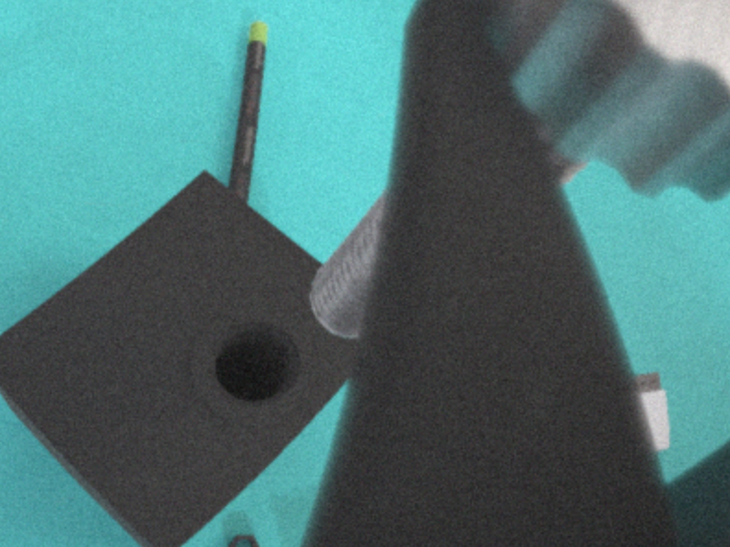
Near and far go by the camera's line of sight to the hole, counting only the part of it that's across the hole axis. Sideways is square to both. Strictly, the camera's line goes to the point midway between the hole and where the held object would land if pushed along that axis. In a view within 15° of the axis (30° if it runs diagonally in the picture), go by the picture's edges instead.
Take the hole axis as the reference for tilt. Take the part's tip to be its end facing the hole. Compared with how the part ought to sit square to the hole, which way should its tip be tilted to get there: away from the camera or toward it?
Toward it
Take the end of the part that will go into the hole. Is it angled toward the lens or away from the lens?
Away from the lens
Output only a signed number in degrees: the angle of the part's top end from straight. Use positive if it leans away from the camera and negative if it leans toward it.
-4
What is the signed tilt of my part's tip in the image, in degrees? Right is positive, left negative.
-4°
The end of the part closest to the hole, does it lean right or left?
It leans left.
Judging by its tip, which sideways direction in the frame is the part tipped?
Left
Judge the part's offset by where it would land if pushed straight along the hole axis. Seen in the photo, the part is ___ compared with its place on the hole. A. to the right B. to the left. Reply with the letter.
A
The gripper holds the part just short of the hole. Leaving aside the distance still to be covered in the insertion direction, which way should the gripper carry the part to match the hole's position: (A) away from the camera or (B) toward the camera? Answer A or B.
B
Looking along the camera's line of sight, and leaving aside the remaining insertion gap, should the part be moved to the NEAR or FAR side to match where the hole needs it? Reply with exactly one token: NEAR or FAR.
NEAR
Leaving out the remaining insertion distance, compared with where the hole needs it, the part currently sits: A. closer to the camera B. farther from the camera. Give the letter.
B
